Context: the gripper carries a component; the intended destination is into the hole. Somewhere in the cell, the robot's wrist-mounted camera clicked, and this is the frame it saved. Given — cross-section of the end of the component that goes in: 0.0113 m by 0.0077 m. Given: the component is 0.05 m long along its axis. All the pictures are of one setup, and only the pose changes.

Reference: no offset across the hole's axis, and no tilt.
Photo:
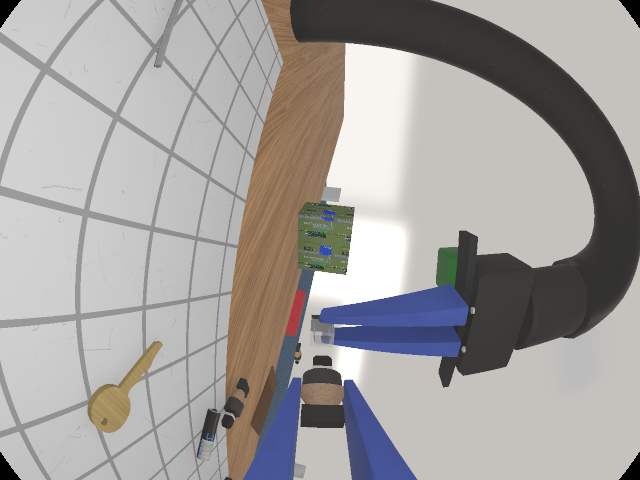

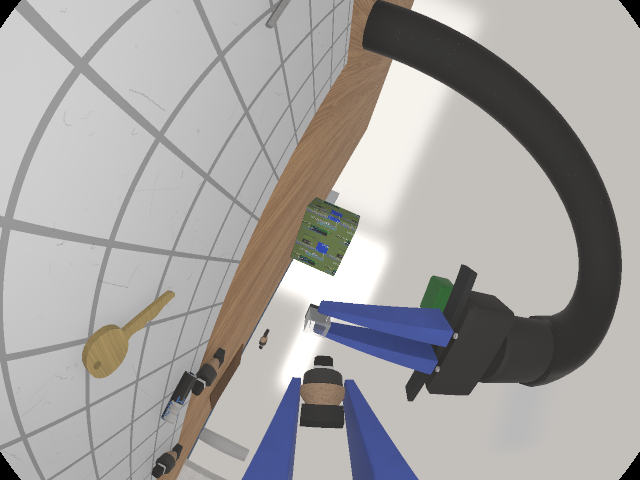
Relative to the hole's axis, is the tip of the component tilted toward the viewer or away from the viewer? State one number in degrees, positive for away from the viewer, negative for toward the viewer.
1
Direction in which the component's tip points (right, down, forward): [0.03, -0.24, 0.97]

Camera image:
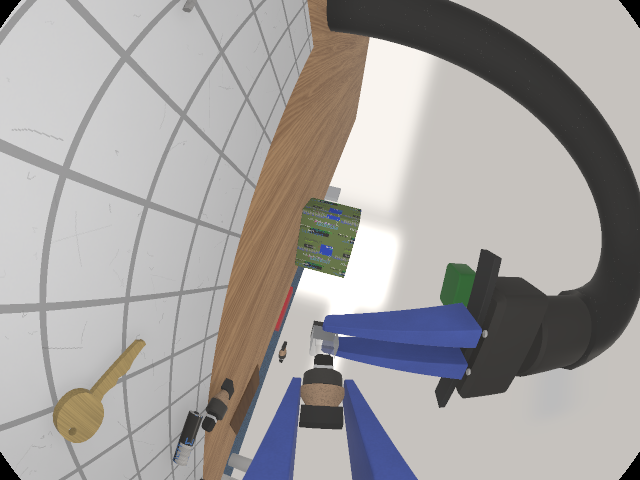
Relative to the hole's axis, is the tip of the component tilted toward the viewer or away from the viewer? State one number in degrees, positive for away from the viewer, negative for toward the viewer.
-2
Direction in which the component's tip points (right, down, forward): [0.03, -0.30, 0.95]

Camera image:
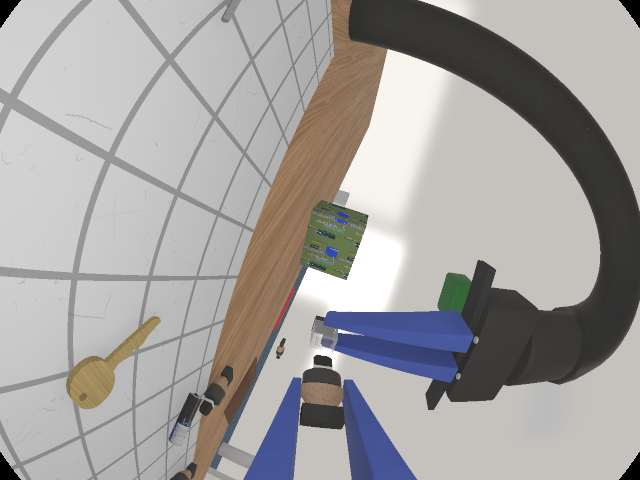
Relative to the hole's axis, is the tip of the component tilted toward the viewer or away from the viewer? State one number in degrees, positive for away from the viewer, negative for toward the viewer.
0
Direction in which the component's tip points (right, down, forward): [0.00, -0.25, 0.97]

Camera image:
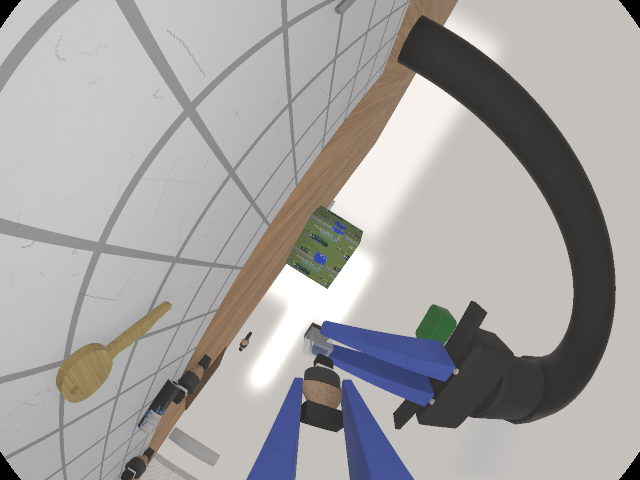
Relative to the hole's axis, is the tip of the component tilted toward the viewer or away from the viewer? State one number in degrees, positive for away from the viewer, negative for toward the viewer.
-2
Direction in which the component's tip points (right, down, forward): [0.01, -0.26, 0.96]

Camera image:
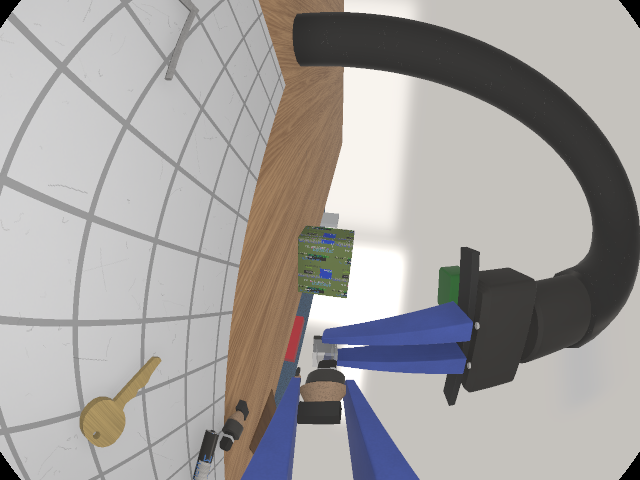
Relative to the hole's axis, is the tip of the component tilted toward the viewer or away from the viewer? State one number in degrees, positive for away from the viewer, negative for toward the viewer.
3
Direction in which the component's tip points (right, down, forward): [0.14, -0.10, 0.99]

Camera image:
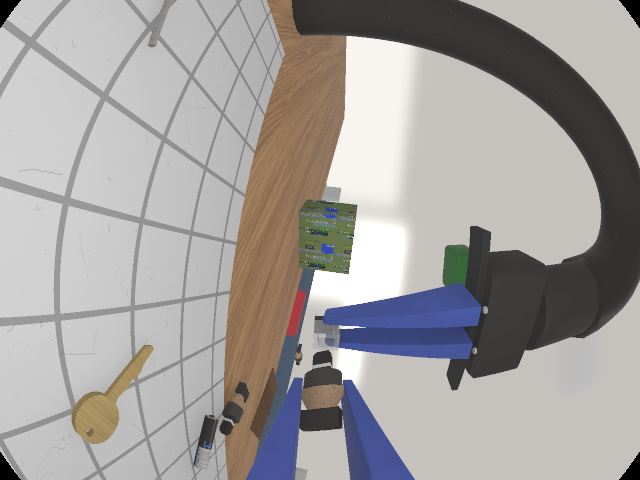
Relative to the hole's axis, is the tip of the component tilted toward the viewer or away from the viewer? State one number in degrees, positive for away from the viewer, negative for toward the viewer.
-11
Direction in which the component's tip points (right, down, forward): [0.04, -0.43, 0.90]

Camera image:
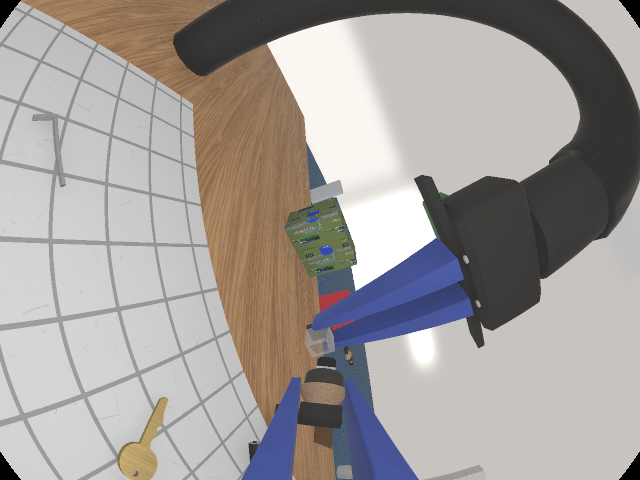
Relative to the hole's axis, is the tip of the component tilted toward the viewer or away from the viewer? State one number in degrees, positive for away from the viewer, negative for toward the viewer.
3
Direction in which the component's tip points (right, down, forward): [0.09, -0.20, 0.98]
